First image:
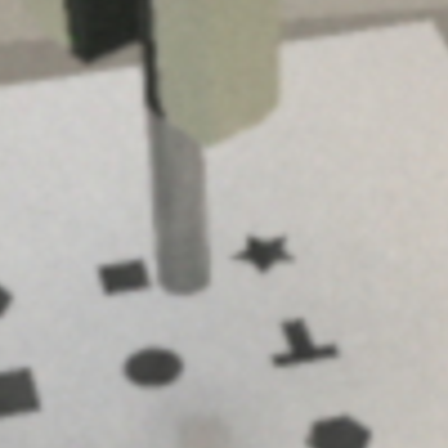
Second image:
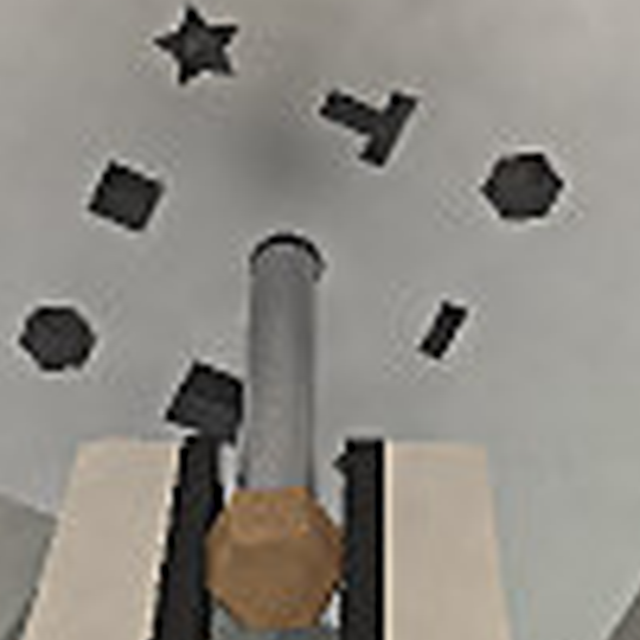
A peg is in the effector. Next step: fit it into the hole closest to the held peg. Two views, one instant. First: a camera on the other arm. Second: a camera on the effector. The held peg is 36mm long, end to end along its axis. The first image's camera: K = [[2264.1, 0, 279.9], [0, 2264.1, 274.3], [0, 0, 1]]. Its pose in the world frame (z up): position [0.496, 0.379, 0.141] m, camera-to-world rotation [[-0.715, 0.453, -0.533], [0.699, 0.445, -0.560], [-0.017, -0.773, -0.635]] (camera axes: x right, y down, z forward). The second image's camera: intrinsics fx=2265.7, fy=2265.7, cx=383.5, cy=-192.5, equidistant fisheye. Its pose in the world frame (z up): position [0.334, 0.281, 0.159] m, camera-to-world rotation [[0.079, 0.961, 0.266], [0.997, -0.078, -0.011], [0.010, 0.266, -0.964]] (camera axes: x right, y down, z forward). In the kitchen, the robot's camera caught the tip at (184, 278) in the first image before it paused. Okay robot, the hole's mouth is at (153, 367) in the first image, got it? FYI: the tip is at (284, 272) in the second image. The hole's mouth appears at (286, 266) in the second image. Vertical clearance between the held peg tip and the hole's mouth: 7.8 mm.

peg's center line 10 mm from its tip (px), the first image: (178, 182)
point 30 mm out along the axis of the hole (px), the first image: (132, 68)
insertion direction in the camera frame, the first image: [0.02, 0.77, 0.63]
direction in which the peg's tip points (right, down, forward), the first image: [0.02, 0.76, 0.65]
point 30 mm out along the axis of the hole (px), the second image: (271, 495)
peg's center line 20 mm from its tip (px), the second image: (279, 430)
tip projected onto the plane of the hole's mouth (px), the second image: (288, 221)
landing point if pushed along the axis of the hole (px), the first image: (188, 350)

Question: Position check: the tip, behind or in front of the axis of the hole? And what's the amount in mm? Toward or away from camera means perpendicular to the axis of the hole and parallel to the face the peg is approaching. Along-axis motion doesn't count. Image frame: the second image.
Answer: in front, 3.5 mm

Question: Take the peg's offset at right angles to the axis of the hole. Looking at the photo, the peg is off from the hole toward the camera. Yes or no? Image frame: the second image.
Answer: Yes

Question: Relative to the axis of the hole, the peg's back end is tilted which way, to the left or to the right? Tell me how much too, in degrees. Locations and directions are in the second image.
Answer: right, 1°
